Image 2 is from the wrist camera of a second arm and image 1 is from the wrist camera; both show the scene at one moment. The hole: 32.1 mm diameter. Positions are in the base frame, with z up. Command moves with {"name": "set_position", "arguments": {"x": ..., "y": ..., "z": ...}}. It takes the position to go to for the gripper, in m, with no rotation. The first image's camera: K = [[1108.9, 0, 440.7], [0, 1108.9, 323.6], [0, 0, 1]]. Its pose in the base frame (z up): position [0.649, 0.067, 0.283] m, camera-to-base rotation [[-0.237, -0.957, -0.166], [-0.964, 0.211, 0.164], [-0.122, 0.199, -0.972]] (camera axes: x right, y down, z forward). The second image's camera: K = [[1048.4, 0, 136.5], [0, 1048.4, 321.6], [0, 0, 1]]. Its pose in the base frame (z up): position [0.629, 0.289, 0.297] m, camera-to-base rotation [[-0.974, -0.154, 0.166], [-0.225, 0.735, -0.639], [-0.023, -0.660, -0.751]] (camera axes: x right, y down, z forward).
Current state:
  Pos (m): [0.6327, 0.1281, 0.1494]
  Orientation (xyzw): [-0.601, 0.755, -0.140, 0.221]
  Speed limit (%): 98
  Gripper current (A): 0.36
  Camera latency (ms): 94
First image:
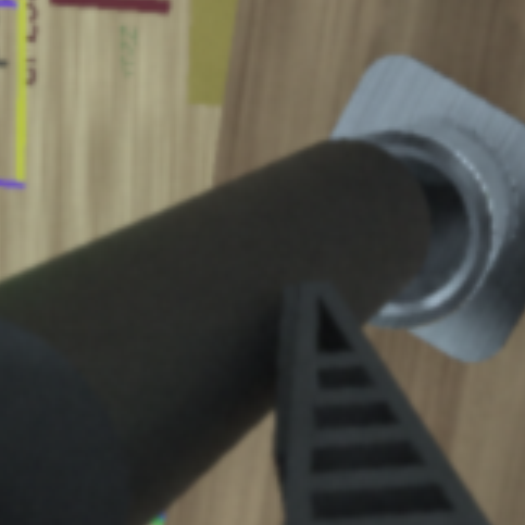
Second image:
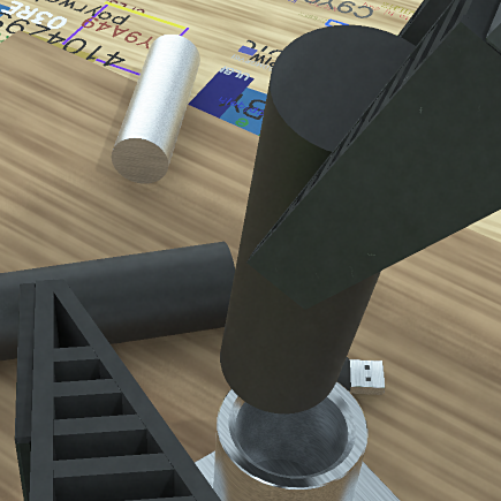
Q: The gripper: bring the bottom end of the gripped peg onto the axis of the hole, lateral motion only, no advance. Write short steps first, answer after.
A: Now at [0.6327, 0.1281, 0.1494]
Move by [-0.0057, -0.0020, 0.0000]
x: 0.6327 - 0.0057 = 0.6270
y: 0.1281 - 0.0020 = 0.1261
z: 0.1494 + 0.0000 = 0.1494
Answer: {"name": "set_position", "arguments": {"x": 0.6270, "y": 0.1261, "z": 0.1494}}
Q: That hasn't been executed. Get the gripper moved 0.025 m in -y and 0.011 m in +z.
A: {"name": "set_position", "arguments": {"x": 0.6327, "y": 0.1031, "z": 0.1604}}
